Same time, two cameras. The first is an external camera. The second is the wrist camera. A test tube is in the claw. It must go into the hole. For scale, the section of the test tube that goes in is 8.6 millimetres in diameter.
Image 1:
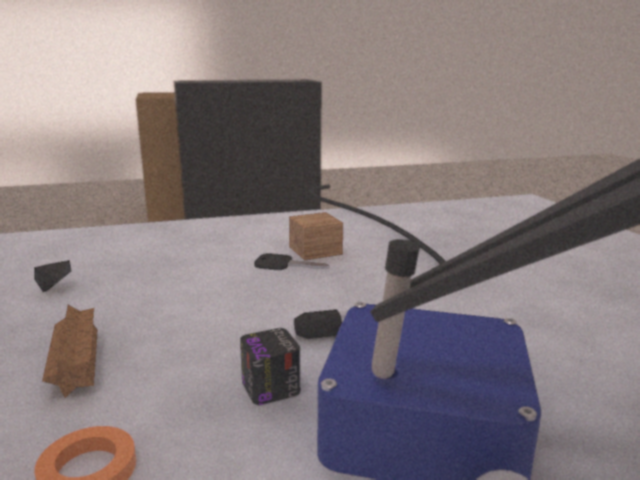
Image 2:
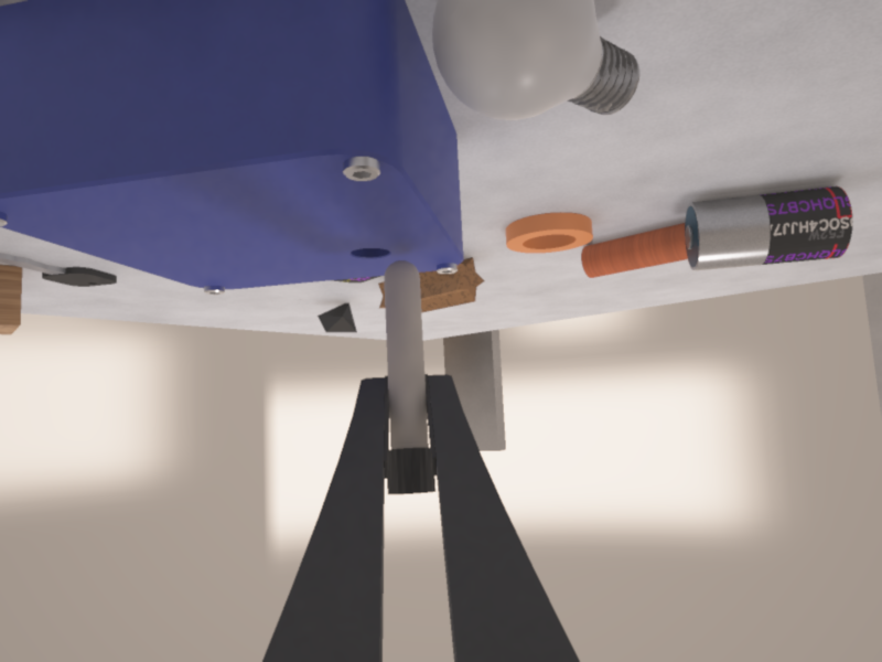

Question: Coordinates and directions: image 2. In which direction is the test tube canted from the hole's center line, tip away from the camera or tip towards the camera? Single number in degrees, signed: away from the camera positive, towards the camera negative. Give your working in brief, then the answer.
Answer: If it were straight, the test tube would be seen about 76° from end-on
It's seen about 70° from end-on
Its back end leans 76 - 70 = 6° towards the camera, so its tip points away from the camera
=> +6
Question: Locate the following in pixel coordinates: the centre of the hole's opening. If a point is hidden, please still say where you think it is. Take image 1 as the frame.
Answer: (385, 371)
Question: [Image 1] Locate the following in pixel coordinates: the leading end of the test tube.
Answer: (381, 376)
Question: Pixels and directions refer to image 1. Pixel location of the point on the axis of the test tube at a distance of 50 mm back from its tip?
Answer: (402, 257)
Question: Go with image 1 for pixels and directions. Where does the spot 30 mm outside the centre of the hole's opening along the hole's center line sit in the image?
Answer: (389, 302)
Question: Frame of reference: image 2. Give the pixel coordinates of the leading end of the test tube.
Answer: (401, 261)
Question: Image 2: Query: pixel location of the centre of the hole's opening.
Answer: (370, 253)
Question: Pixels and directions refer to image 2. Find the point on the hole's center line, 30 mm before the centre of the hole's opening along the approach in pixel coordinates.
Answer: (374, 376)
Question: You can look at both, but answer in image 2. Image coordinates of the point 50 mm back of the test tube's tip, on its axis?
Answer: (410, 472)
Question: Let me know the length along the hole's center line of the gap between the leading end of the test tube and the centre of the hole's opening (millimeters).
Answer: 2.6 mm
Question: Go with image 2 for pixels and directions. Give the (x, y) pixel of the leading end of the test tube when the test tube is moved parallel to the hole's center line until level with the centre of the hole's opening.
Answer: (400, 251)
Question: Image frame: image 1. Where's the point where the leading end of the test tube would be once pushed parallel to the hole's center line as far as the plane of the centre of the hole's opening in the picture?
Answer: (381, 381)
